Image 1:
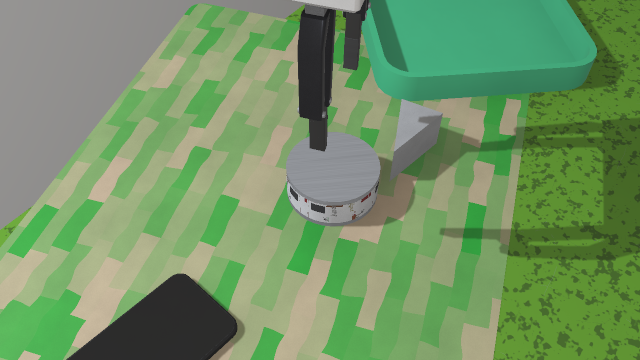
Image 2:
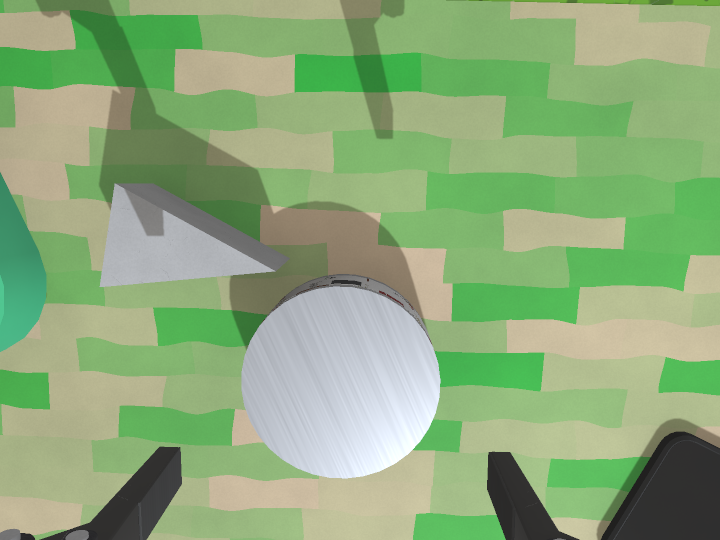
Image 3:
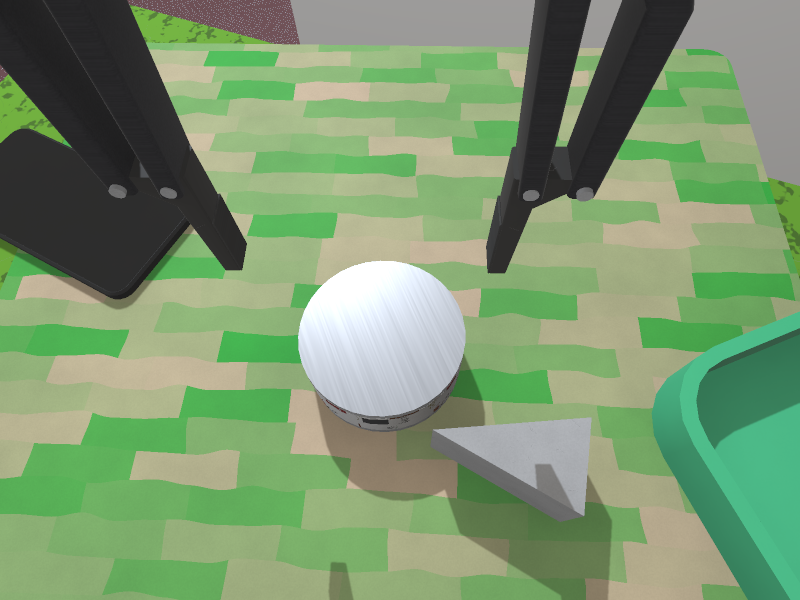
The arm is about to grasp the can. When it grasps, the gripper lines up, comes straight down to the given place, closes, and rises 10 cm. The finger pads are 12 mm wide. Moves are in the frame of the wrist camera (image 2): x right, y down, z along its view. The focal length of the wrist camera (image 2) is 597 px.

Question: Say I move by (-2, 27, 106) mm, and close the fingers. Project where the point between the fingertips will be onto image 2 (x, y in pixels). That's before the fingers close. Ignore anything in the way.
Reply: (339, 450)

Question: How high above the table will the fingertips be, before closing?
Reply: 10 mm

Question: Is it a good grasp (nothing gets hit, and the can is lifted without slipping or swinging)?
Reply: No.

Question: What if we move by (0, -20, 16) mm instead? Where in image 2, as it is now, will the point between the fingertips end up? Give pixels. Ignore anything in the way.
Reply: (335, 391)

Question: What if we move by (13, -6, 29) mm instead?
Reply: (374, 422)

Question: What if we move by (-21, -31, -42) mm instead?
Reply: (235, 391)

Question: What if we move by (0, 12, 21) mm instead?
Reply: (336, 482)

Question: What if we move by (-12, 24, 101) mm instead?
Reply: (316, 448)

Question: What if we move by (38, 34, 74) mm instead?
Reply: (430, 489)

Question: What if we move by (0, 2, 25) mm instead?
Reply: (336, 450)
